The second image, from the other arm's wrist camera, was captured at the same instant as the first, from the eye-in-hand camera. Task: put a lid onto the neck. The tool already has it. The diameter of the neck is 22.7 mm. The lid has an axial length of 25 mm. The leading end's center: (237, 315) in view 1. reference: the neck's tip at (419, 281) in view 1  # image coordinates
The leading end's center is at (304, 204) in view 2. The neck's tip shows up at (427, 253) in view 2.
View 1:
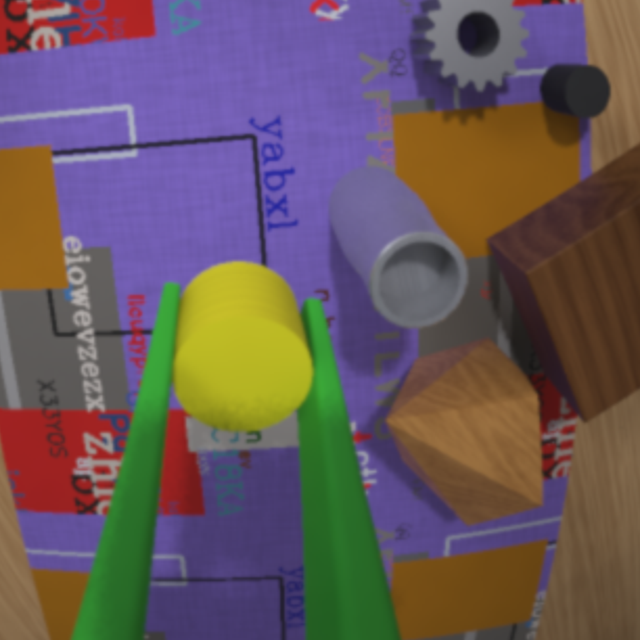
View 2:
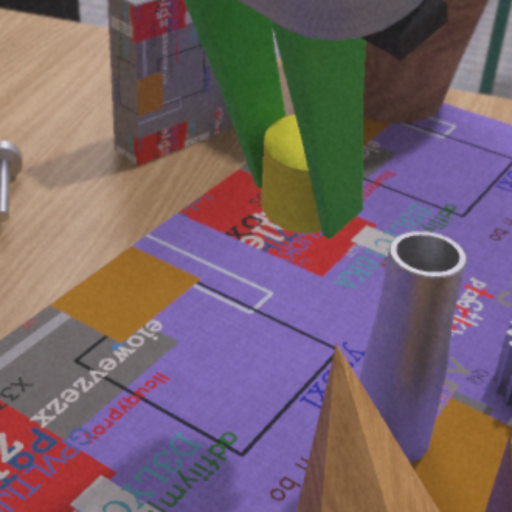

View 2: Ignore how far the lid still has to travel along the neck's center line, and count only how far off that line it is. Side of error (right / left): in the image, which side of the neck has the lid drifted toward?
Left
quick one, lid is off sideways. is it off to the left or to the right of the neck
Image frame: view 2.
to the left
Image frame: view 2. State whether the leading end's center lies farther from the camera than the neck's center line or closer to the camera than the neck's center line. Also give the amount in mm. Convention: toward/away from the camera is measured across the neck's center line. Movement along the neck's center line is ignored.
13.3 mm farther
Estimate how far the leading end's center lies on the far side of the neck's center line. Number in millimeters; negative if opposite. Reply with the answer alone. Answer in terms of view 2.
13.3
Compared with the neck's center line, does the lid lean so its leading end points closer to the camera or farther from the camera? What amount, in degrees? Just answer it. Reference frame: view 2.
8° farther
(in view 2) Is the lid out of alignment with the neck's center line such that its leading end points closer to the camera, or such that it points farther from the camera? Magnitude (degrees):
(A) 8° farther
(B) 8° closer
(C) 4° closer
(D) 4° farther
A
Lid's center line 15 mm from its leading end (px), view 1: (240, 351)
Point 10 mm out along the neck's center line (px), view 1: (429, 296)
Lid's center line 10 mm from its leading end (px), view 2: (306, 179)
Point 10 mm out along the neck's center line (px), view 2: (433, 225)
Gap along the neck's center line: 2.0 mm
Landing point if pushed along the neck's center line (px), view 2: (303, 209)
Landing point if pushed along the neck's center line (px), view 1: (237, 312)
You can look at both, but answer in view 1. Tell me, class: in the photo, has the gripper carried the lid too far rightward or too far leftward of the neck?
It has carried it too far leftward.
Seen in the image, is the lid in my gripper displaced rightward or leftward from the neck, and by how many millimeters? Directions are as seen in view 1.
Leftward, 40.6 mm
